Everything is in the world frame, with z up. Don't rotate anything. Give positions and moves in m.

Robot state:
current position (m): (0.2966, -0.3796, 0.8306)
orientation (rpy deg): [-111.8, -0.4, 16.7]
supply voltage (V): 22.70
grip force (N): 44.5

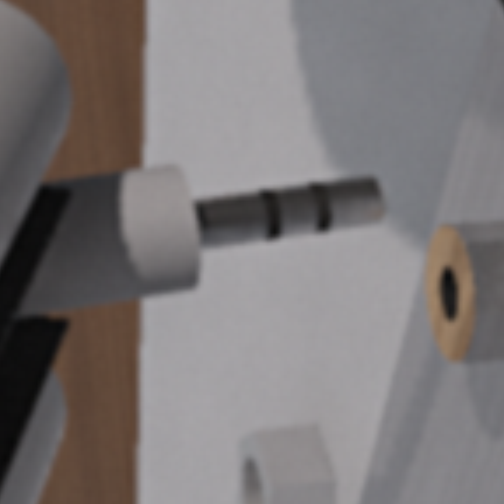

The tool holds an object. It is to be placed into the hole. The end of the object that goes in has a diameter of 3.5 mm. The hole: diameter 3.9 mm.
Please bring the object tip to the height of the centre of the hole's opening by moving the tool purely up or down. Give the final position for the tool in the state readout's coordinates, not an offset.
(0.2966, -0.3796, 0.8273)
